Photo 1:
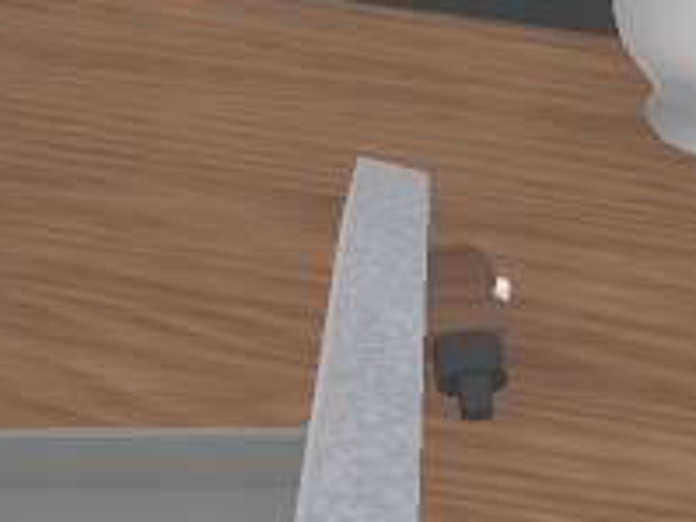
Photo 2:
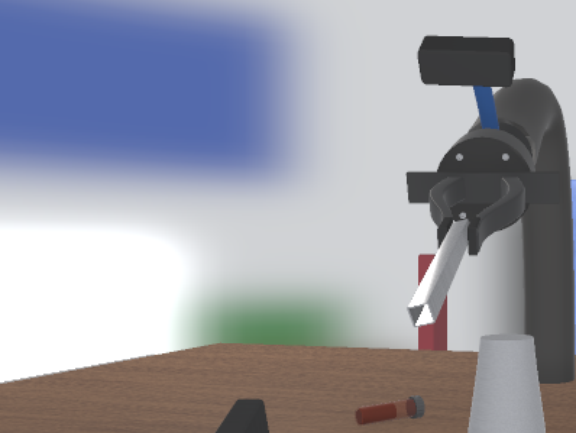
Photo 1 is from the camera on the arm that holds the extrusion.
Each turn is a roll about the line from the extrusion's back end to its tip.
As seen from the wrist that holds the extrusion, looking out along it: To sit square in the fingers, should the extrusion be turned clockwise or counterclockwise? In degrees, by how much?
counterclockwise, 14°
